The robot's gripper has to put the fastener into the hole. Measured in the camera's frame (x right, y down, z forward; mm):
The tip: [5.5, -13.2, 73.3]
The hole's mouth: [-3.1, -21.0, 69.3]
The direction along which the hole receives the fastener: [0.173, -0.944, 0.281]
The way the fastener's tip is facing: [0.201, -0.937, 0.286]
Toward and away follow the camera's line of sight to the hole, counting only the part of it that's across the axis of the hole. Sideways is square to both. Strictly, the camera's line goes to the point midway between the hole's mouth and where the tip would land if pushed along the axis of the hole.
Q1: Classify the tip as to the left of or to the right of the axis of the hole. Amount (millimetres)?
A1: 10.1 mm right
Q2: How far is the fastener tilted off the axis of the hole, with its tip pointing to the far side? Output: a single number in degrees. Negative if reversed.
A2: 0
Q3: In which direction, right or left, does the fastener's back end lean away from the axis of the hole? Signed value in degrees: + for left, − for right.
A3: 2
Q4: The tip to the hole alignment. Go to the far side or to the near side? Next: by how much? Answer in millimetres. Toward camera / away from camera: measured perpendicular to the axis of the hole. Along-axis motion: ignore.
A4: 5.2 mm to the near side
